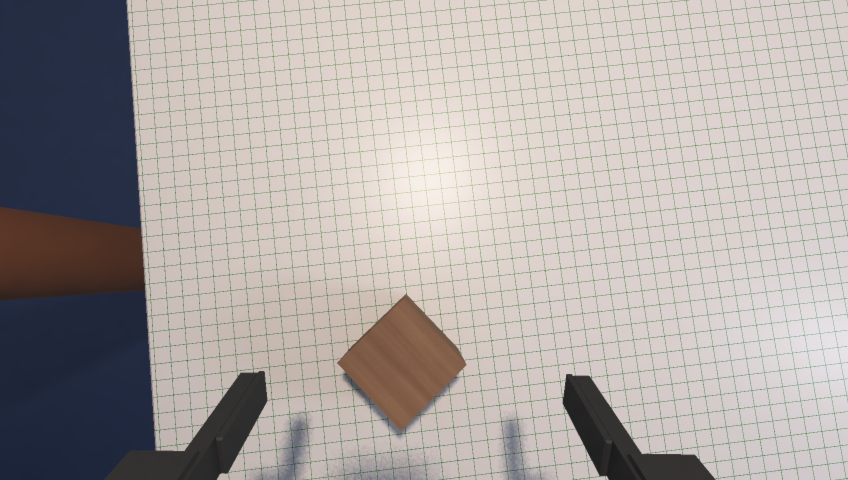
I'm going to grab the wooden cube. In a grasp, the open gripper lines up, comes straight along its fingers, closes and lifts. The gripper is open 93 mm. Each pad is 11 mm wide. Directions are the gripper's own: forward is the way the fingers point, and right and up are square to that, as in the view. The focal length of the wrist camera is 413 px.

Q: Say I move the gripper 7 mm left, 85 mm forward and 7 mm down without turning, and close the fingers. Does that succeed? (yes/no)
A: no
